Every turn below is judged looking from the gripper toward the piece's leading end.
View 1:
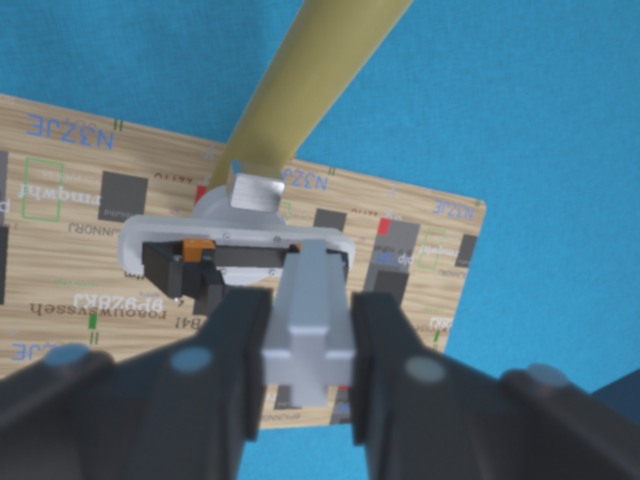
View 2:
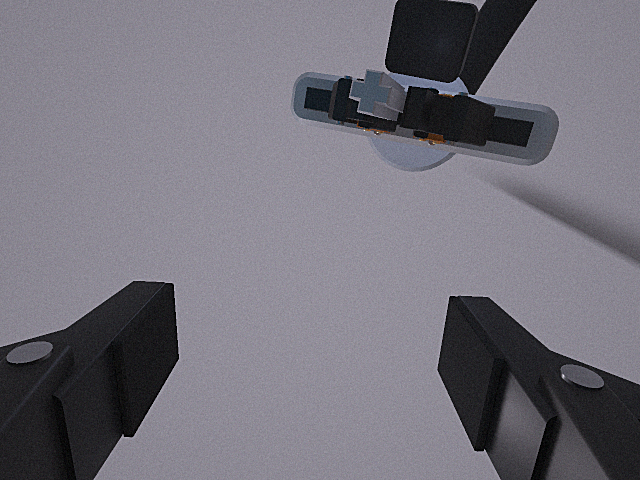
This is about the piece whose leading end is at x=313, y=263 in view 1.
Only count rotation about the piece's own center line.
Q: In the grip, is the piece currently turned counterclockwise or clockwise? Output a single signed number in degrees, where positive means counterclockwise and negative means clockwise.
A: +2
